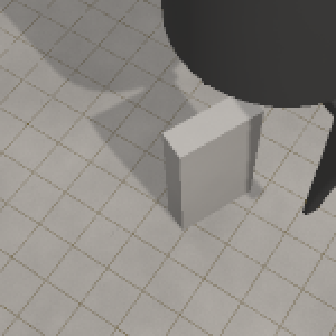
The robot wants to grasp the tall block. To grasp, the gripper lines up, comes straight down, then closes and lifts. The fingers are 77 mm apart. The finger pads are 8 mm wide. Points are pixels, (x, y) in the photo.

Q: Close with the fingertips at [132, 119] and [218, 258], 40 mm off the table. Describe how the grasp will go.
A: It's held firmly, and lifts cleanly.
